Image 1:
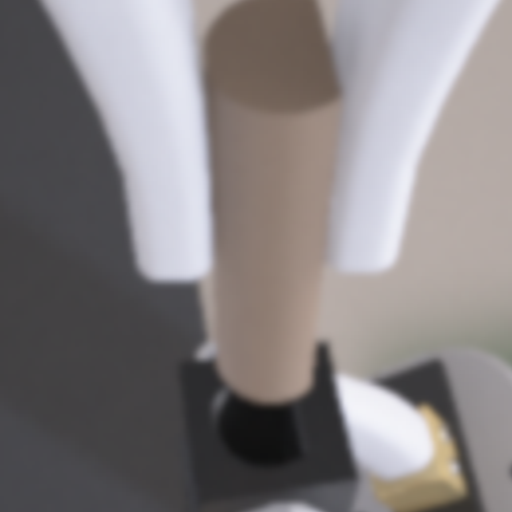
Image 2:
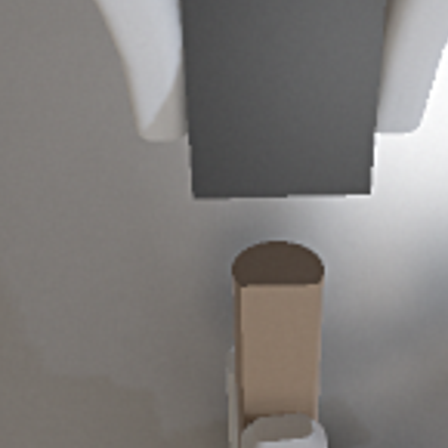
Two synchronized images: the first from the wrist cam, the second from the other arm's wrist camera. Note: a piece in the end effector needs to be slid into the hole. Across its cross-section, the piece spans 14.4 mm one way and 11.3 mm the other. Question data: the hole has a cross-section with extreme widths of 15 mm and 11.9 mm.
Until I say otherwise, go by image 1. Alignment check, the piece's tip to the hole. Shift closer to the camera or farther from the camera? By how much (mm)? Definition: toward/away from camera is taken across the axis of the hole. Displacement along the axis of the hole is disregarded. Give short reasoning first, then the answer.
Image 1: tip at [270, 352], hole at [266, 419]
Image 2: tip at [277, 268], hole at [277, 150]
Let g be the gap along the axis, d the offset away from image 1's camera, and s the offset to the right in image 1
s ≈ 0.2 mm
In image 1 it looks 8.8 mm out along the axis: 0.42 g + 0.91 d = 8.8
In image 2 it looks 18.3 mm out along the axis: 0.86 g + 0.14 d + 0.5 s = 18.3
Solving: g = 21.2 mm, d = -0.1 mm
Answer: 0.1 mm farther
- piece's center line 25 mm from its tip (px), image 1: [275, 247]
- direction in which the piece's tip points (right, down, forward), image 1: [0.04, 0.44, 0.90]
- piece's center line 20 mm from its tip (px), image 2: [277, 361]
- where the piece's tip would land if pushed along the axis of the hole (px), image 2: [278, 151]
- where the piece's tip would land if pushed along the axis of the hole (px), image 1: [267, 419]
